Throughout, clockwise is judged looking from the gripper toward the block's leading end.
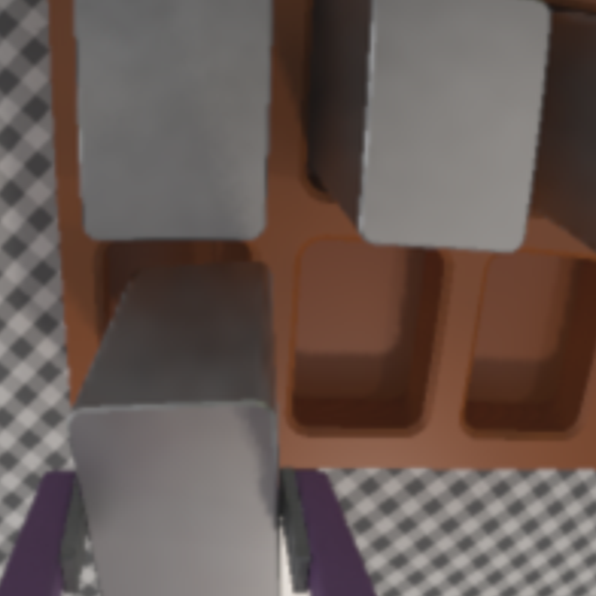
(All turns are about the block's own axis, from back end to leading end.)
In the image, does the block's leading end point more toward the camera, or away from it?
Away
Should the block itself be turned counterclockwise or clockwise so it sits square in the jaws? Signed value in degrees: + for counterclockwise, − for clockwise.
-5
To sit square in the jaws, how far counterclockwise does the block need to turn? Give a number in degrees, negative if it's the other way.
-5
